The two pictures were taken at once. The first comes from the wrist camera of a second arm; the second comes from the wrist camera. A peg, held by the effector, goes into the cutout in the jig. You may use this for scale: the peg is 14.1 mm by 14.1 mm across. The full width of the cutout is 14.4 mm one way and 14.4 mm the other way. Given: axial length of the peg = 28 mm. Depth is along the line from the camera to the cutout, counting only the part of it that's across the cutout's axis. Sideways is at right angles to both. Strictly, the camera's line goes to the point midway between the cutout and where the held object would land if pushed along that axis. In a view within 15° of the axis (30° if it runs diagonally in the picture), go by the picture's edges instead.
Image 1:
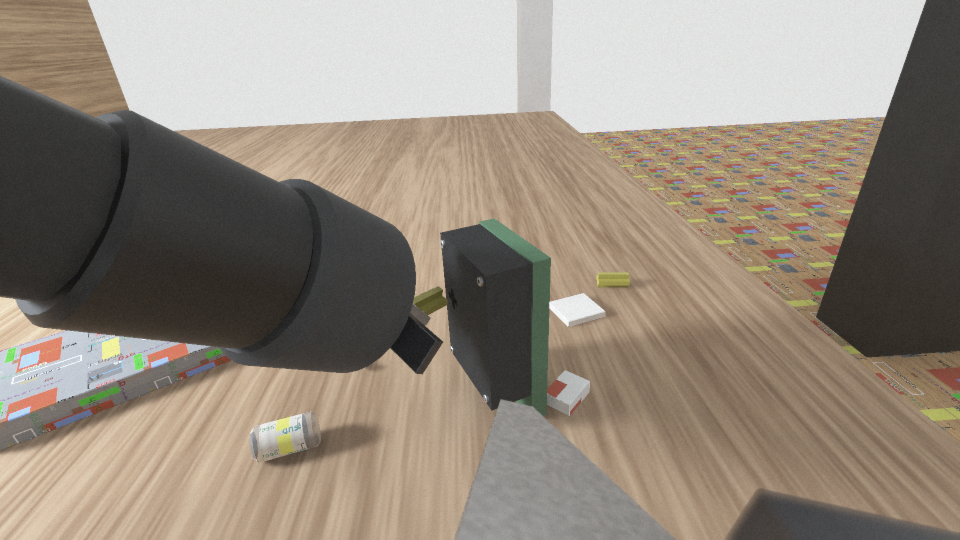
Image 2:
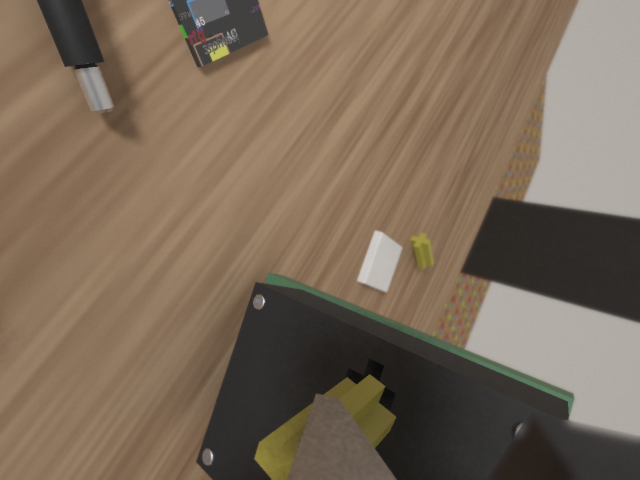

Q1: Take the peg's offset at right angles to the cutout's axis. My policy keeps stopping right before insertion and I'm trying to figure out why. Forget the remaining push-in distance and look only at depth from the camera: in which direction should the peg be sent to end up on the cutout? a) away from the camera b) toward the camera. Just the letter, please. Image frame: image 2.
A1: a
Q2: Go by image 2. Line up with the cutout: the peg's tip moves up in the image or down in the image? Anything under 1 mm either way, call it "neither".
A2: Up
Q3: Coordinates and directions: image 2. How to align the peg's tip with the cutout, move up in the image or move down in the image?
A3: Up
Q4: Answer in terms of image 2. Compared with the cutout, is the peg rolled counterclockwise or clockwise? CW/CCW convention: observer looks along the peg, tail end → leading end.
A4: Clockwise
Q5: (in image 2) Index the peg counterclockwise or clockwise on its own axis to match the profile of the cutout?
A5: Counterclockwise
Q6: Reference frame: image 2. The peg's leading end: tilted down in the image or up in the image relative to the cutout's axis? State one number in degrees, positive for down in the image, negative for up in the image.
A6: -14
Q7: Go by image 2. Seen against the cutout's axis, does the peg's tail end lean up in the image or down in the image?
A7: Down
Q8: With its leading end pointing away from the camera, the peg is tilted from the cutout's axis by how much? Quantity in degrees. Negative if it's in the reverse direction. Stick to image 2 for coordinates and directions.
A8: -13
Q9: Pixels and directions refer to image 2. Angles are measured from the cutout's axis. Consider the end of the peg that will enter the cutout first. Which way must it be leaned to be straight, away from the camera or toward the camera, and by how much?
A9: Away from the camera, 13°
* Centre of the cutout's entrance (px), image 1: (452, 298)
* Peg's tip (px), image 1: (440, 296)
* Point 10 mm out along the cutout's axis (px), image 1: (438, 303)
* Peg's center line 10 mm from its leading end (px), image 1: (427, 302)
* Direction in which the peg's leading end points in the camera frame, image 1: [0.71, -0.34, 0.62]
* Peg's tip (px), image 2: (367, 403)
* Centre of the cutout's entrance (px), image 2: (368, 388)
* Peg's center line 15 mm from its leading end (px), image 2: (329, 438)
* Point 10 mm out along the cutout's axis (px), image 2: (349, 393)
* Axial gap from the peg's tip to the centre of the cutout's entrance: 8.5 mm
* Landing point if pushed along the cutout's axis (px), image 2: (382, 397)
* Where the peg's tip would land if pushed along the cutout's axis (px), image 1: (452, 293)
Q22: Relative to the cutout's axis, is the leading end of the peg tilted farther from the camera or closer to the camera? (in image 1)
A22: Farther
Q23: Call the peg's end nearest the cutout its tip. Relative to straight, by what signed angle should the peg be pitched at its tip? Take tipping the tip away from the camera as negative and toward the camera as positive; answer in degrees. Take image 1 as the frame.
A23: +17°
